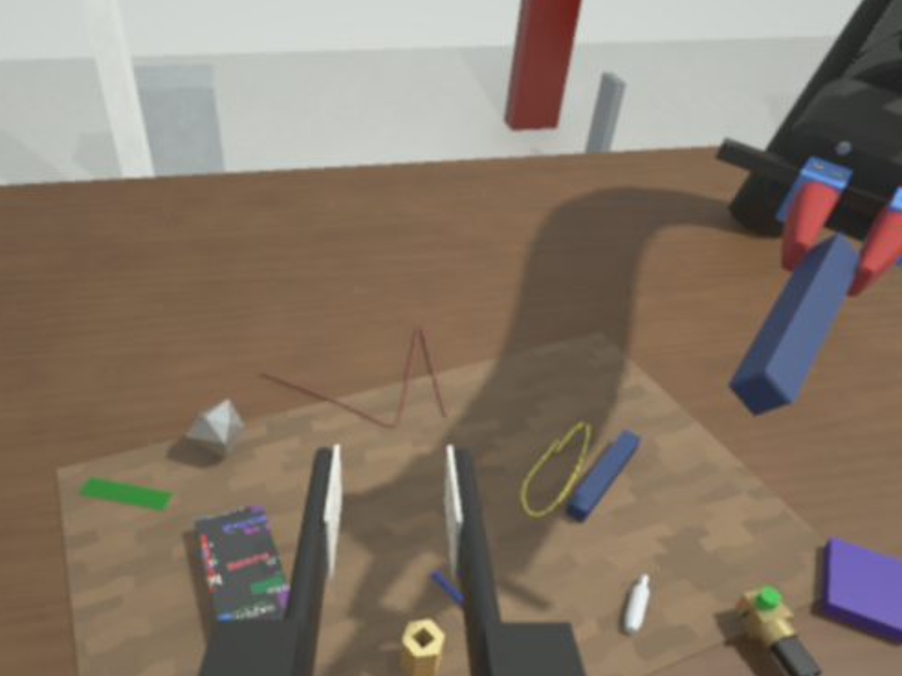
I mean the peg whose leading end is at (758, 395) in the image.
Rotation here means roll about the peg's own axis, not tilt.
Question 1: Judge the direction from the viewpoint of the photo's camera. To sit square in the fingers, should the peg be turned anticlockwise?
yes
